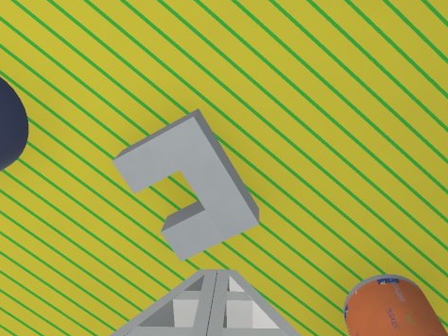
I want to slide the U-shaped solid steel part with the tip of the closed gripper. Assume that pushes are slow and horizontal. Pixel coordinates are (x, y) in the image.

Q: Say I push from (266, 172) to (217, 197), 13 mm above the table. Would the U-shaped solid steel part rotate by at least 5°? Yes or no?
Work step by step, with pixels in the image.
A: In the image, it goes mostly left.
The center of mass is at (194, 183).
The push's line passes below the center of mass.
Pushing left, below the center of mass, turns it clockwise.
Answer: Yes
